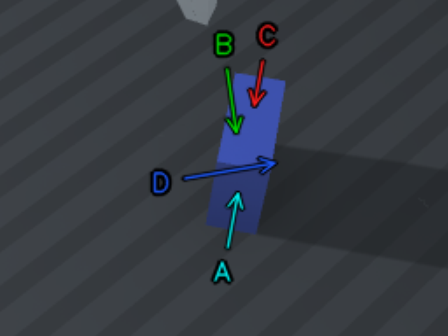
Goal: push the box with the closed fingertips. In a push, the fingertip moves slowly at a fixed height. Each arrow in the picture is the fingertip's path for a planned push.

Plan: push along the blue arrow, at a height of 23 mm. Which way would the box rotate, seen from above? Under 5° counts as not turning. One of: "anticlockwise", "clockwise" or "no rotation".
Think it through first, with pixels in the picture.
The push goes from [184, 178] to [274, 163].
In the picture, it goes mostly right.
The center of mass is at [245, 153].
The push's line passes below the center of mass.
Pushing right, below the center of mass, turns it counterclockwise.
Answer: anticlockwise
